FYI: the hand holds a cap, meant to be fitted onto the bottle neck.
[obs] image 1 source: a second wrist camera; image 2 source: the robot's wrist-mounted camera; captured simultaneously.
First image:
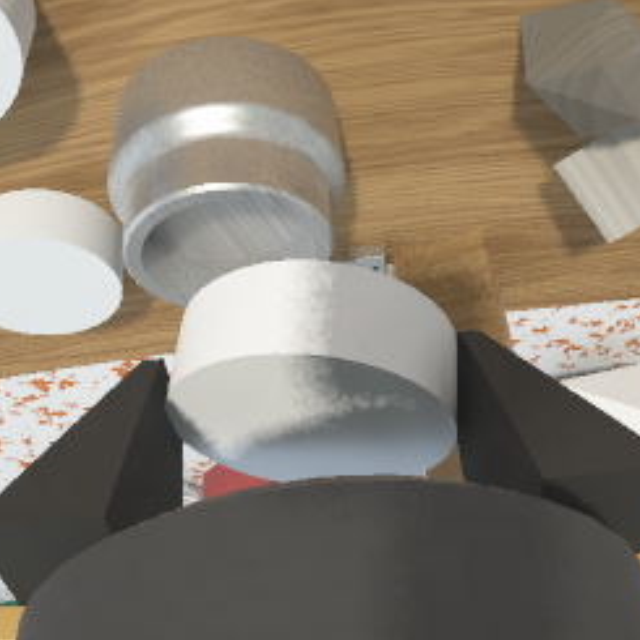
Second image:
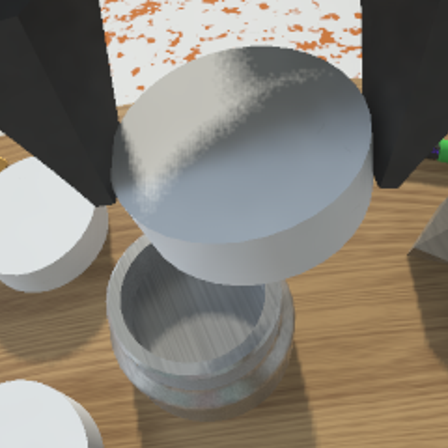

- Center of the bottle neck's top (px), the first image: (228,257)
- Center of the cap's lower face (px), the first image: (318,345)
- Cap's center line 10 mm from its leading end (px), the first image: (313,396)
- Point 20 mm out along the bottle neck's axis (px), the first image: (231,340)
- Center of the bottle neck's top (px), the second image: (191,292)
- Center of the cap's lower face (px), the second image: (253,181)
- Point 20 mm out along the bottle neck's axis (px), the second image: (178,257)
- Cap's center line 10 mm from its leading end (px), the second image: (242,151)
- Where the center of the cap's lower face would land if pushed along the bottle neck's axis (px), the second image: (256,246)
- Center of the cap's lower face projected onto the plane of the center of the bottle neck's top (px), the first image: (305,214)
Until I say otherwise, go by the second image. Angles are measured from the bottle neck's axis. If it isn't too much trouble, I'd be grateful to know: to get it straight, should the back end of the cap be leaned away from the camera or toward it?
Toward
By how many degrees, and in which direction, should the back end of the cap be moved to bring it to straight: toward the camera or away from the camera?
4°, toward the camera
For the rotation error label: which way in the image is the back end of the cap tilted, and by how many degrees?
Left, 9°
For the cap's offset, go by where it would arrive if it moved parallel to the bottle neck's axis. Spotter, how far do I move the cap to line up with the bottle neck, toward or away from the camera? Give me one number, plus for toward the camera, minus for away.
+9 mm
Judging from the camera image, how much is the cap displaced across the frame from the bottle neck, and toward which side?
18 mm toward the right
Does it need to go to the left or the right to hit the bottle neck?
left
